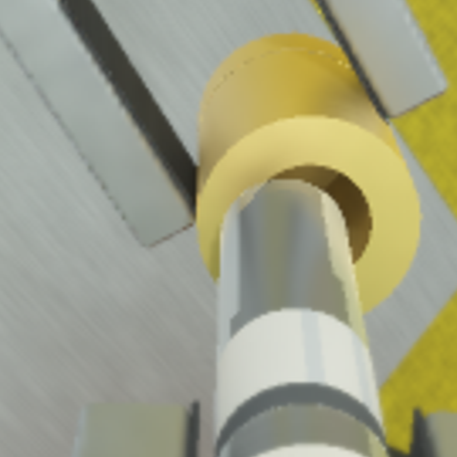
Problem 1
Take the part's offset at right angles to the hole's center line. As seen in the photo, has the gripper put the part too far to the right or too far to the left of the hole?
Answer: It has put it too far to the left.

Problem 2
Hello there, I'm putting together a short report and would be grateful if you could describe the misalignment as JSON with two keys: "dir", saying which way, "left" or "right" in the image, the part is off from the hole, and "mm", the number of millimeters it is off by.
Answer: {"dir": "left", "mm": 3.4}

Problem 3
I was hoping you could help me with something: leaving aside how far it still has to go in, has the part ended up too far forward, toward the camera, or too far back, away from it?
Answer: forward

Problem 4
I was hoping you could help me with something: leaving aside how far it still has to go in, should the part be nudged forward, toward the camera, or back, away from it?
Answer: back
